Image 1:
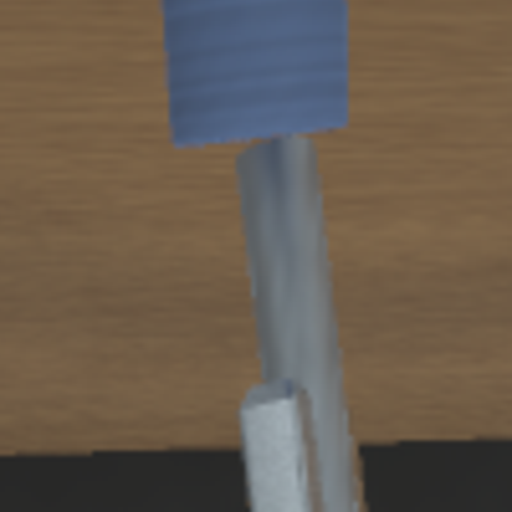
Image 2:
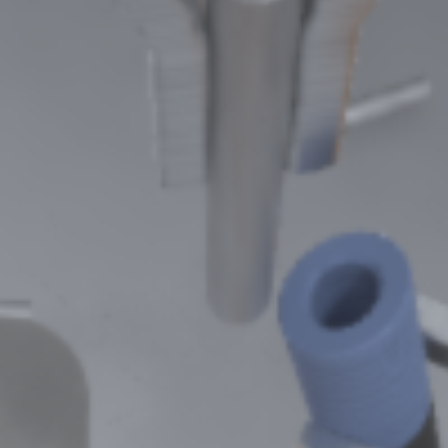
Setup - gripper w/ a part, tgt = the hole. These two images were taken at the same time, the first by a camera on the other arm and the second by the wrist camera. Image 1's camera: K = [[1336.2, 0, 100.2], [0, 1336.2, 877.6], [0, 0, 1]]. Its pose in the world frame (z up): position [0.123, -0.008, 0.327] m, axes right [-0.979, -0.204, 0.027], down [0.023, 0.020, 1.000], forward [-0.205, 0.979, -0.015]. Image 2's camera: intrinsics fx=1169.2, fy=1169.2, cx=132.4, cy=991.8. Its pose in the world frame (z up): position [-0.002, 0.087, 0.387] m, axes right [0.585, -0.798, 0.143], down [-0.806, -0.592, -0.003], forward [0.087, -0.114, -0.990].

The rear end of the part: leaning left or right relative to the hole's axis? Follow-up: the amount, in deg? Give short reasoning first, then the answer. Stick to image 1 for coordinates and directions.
Tip at (275, 153)
10 mm back along its center line: (288, 266)
If it were straight, that would be at (279, 270)
The difference has a component of 9.4 px right
At about 10.66 px/mm, that's 9.4 / 10.66 = 0.9 mm
Its rear end leans asin(0.9 / 10) = 5° that way, so its tip points left
Answer: 5 degrees right
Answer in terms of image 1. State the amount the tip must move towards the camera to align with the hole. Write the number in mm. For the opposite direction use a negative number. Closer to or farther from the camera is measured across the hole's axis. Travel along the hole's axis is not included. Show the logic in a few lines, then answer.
Image 1: tip at (275, 153), hole at (259, 137)
Image 2: tip at (239, 292), hole at (342, 292)
Let g be the gap along the axis, d the offset away from image 1's camera, and s the offset to the right in image 1
s ≈ 1.3 mm
In image 1 it looks 1.4 mm out along the axis: 1.0 g + 0.01 d = 1.4
In image 2 it looks -10.8 mm across the axis (right is positive): -0.88 d - 0.47 s = -10.8
Solving: g = 1.3 mm, d = 11.6 mm
Answer: 11.6
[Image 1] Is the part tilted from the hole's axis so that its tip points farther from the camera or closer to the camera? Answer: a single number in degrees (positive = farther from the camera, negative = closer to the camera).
18
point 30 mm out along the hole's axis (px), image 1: (273, 495)
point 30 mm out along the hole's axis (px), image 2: (283, 54)
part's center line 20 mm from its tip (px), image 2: (245, 175)
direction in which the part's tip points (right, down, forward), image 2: [0.06, -0.04, 1.00]
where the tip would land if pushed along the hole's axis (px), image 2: (242, 300)
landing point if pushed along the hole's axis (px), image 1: (274, 137)
